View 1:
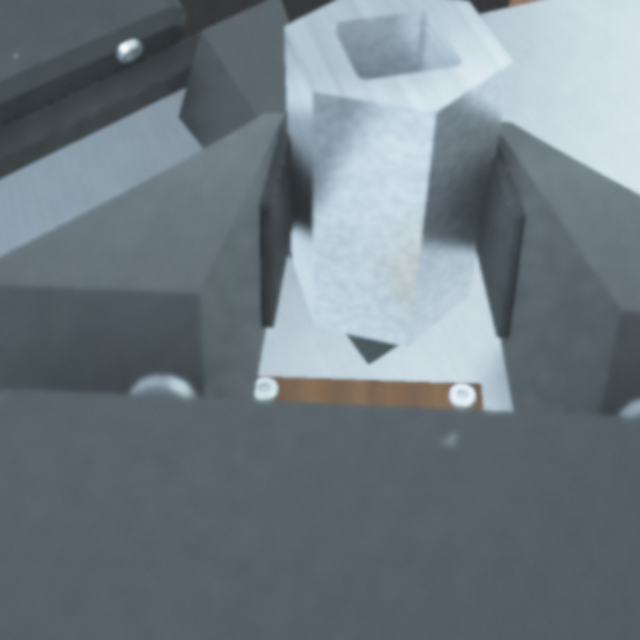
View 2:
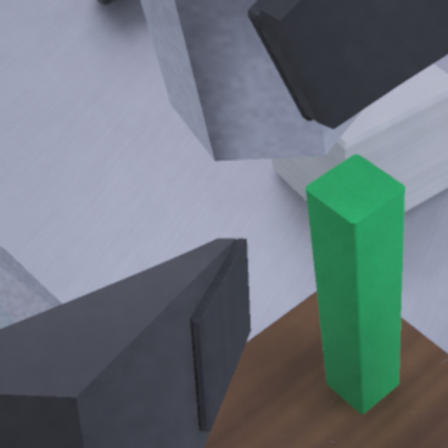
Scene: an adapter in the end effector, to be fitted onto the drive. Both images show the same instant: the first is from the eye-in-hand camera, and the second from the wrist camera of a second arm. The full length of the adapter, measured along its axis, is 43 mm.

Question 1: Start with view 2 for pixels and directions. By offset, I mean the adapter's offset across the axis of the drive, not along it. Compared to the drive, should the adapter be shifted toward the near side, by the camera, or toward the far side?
Toward the far side, 9.0 mm.
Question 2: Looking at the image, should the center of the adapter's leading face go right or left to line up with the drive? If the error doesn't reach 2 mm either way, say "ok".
Right
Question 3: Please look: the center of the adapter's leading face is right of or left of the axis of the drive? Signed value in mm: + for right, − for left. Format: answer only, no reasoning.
-11.3
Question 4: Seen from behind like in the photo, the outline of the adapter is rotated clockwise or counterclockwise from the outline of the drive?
counterclockwise
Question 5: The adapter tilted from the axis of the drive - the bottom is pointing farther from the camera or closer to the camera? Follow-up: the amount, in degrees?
0 deg
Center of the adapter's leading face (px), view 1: [379, 278]
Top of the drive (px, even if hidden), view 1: [373, 443]
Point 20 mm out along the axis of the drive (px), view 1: [376, 373]
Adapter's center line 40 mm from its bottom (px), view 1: [394, 63]
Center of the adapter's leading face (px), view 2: [273, 100]
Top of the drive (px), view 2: [355, 187]
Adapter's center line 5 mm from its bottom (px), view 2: [268, 68]
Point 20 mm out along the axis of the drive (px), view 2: [351, 87]
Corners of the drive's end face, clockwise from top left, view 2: [303, 187], [356, 152], [407, 187], [353, 225]
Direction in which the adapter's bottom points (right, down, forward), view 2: [0.04, 0.58, 0.81]
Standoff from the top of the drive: 25.4 mm
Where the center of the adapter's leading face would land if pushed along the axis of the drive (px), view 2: [291, 230]
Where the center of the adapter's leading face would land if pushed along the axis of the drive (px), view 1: [375, 372]
